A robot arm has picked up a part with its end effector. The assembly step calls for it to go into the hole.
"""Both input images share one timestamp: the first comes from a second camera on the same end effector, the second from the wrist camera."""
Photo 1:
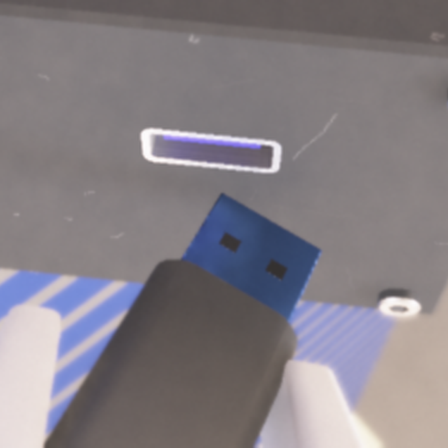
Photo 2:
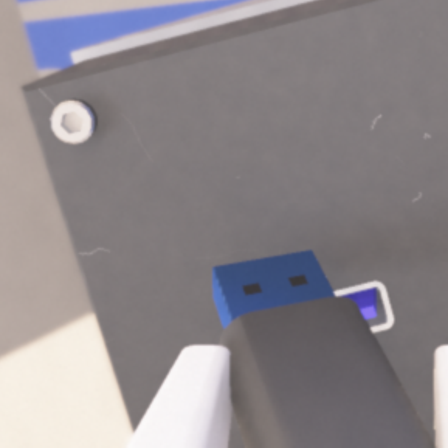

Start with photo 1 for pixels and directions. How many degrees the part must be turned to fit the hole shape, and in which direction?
15° counterclockwise

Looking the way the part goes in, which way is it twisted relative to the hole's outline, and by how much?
Clockwise, 15°

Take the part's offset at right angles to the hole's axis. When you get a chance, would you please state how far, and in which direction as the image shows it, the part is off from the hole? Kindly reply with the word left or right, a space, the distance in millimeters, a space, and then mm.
right 6 mm

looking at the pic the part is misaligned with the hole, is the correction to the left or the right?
to the left

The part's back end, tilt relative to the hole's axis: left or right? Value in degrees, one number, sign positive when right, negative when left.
-17

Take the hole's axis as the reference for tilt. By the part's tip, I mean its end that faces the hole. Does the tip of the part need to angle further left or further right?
Further left

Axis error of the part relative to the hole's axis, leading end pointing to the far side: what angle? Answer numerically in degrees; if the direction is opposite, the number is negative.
+20

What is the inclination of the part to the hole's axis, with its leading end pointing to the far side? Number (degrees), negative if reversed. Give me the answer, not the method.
+20

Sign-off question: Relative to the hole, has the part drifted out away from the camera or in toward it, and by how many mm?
Out away from the camera, 9 mm

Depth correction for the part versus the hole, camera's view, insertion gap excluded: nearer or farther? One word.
nearer
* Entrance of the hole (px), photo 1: [211, 151]
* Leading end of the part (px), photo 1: [264, 232]
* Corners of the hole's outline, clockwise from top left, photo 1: [148, 132], [274, 144], [272, 169], [150, 157]
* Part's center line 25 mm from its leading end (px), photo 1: [165, 420]
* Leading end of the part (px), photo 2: [263, 272]
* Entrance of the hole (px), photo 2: [335, 316]
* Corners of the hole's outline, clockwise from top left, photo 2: [280, 309], [379, 285], [389, 323], [291, 347]
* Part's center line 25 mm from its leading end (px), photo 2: [326, 421]
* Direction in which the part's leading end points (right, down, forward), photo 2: [-0.36, -0.39, 0.85]
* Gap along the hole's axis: 4 mm
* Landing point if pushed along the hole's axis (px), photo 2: [267, 261]
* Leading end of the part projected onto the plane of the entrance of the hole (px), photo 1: [268, 198]
